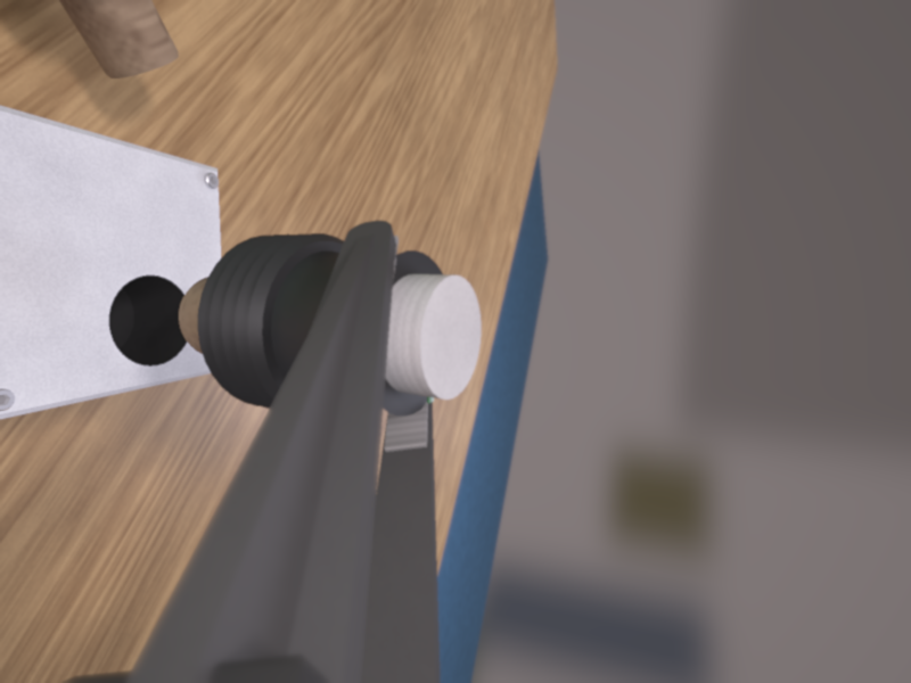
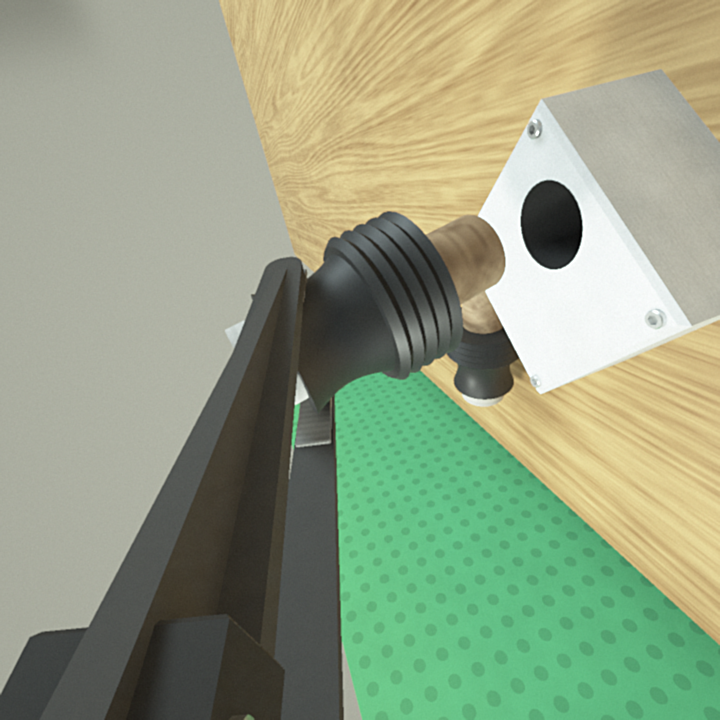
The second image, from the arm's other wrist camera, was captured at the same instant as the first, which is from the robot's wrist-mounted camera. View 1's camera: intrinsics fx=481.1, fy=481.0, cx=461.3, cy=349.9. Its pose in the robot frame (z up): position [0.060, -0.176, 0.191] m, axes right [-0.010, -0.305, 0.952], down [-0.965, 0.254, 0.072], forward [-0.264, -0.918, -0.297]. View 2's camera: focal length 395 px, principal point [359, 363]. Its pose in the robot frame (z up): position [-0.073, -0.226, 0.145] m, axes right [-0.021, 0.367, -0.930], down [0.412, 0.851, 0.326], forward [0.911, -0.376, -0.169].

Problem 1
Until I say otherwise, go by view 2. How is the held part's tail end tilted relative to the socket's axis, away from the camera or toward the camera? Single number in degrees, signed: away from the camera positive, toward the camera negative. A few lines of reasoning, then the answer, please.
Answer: If it were straight, the held part would be seen about 60° from end-on
It's seen about 56° from end-on
Its tail end leans 60 - 56 = 4° toward the camera, so its tip points away from the camera
=> -4
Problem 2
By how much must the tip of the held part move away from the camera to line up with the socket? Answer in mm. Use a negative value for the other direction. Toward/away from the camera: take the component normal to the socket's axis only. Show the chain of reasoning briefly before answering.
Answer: View 2: tip at [479, 250], socket at [548, 226]
View 1: tip at [217, 316], socket at [154, 320]
Let g be the gap along the axis, d the offset away from view 2's camera, and s the offset downward in view 2
s ≈ 0.6 mm
In view 2 it looks 21.3 mm out along the axis: 0.78 g + 0.63 d = 21.3
In view 1 it looks -2.7 mm across the axis (down is positive): -0.95 d - 0.31 s = -2.7
Solving: g = 25.2 mm, d = 2.6 mm
=> -2.6
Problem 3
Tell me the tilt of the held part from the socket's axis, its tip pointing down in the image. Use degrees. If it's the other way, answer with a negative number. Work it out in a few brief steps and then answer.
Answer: Tip at [479, 250]
50 mm back along its center line: [352, 319]
If it were straight, that would be at [339, 294]
The difference has a component of 26.5 px down in the image
At about 3.25 px/mm, that's 26.5 / 3.25 = 8.2 mm
Its tail end leans asin(8.2 / 50) = 9° that way, so its tip points up in the image
=> -9
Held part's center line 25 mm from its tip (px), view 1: [273, 321]
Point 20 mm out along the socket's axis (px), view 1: [202, 324]
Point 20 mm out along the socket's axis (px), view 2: [497, 243]
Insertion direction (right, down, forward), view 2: [0.93, -0.33, 0.17]
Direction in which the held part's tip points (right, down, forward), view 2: [0.85, -0.48, 0.21]
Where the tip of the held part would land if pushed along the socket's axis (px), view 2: [543, 230]
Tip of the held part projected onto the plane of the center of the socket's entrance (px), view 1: [155, 312]
